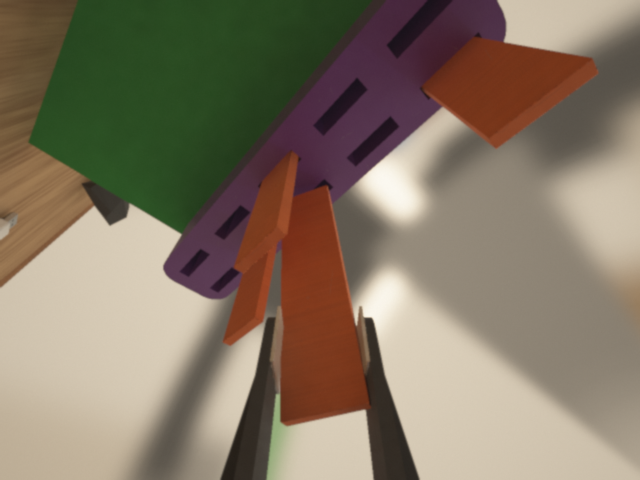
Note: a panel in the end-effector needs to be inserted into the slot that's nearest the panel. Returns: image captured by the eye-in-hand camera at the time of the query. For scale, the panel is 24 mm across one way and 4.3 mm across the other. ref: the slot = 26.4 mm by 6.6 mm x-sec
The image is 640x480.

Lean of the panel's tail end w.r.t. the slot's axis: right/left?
Right

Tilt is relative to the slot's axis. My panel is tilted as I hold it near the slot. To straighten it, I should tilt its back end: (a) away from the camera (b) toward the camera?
b

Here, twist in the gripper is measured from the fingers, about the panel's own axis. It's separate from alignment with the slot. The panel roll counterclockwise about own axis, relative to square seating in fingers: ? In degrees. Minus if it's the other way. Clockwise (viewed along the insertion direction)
19

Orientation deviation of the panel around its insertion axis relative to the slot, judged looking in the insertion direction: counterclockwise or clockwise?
clockwise

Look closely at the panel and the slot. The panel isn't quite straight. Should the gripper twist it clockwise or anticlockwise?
anticlockwise

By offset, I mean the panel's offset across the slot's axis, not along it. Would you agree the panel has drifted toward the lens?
Yes

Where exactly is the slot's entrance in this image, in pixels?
[311, 199]

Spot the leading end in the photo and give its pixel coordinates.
[305, 196]

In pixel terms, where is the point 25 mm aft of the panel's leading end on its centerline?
[308, 228]

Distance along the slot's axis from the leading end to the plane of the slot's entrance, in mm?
3.4 mm

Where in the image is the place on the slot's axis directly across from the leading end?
[311, 202]

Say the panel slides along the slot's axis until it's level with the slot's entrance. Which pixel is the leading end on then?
[305, 192]

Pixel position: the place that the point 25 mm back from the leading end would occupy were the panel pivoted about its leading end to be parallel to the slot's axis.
[303, 224]

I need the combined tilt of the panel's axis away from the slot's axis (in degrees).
7
